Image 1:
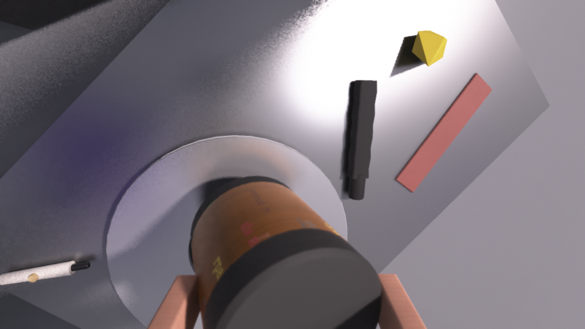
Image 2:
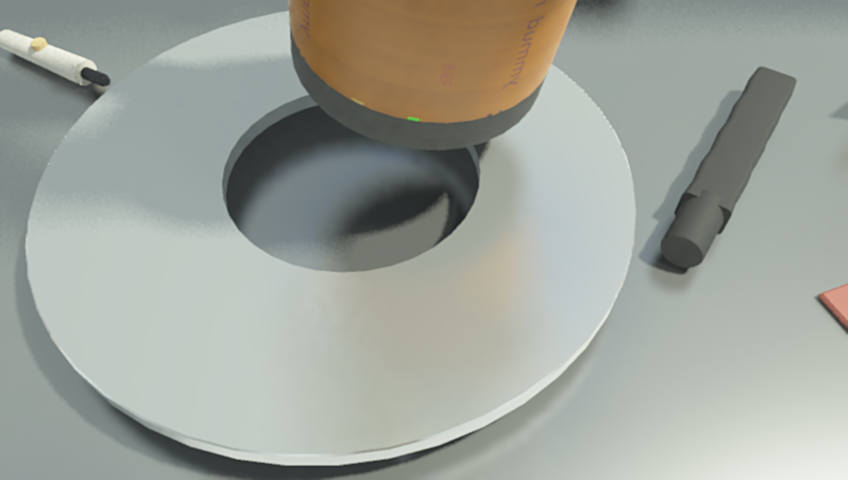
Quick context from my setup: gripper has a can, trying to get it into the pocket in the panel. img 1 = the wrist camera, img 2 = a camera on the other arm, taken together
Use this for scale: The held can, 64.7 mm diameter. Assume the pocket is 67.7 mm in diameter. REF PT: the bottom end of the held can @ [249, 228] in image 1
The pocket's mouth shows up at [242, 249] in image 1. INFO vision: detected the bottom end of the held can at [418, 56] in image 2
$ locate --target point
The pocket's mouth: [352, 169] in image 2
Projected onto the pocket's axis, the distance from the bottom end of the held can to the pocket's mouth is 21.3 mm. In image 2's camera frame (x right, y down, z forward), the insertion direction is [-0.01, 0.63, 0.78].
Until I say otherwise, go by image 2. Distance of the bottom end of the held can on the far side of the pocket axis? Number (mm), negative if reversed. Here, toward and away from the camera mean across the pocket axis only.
18
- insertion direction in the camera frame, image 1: [-0.22, -0.26, 0.94]
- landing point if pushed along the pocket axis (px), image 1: [247, 212]
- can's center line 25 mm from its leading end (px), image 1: [262, 252]
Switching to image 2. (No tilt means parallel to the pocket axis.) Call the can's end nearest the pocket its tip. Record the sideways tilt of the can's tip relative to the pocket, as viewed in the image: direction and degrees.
Left, 7°
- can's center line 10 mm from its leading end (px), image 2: [423, 26]
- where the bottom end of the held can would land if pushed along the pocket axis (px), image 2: [418, 120]
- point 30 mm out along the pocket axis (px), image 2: [342, 76]
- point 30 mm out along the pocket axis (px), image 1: [245, 277]
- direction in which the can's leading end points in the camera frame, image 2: [-0.14, 0.52, 0.84]
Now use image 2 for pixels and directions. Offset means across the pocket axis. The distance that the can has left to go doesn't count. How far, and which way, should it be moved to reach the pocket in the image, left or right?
19 mm left
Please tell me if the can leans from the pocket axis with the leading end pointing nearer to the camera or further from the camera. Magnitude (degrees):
8° further
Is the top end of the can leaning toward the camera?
Yes
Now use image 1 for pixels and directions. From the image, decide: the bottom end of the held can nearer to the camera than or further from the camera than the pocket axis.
nearer
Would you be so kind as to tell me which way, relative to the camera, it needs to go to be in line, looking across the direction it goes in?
Away from the camera
